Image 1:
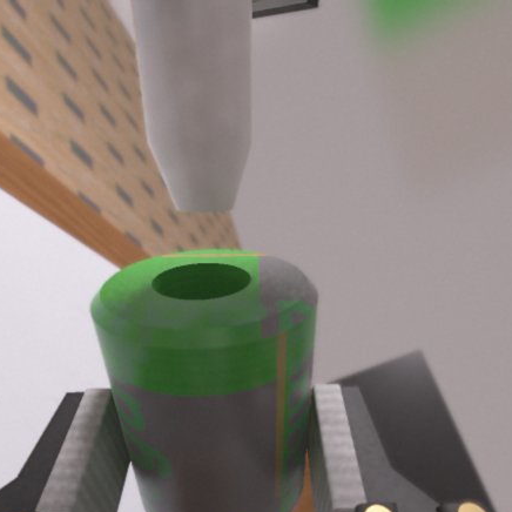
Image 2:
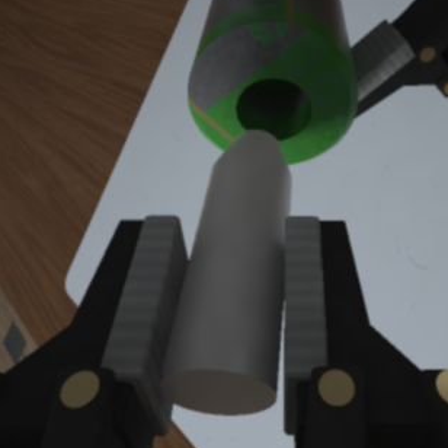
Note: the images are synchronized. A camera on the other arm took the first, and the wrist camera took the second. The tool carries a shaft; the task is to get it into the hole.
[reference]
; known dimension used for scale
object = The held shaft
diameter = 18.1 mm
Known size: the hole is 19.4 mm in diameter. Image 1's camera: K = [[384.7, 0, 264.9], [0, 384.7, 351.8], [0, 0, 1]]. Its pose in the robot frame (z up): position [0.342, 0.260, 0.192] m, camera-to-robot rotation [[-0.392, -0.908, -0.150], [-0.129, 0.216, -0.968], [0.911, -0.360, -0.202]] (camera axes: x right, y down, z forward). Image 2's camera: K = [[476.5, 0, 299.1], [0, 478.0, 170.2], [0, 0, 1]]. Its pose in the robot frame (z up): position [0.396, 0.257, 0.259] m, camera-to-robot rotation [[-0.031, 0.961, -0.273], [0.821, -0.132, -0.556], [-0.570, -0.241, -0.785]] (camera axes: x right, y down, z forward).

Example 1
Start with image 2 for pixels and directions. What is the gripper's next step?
Swing the shaft's tail end 3° right and 3° towards the camera, pivoting on its tip. Shift the shaft 3.6 mm right and 1.7 mm towards the camera. Then slide it straight in.
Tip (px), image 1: (205, 208)
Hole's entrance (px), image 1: (202, 279)
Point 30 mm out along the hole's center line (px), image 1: (184, 96)
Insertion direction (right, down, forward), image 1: [0.00, 0.84, 0.53]
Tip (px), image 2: (256, 147)
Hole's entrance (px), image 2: (273, 111)
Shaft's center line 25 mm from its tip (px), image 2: (243, 230)
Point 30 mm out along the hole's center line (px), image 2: (270, 195)
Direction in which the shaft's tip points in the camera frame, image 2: [0.04, -0.70, 0.71]
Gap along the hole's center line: 12.6 mm
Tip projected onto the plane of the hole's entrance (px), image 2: (259, 115)
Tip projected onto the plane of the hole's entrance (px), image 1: (210, 272)

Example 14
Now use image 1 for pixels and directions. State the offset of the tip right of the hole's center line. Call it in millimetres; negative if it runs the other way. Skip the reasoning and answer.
1.8
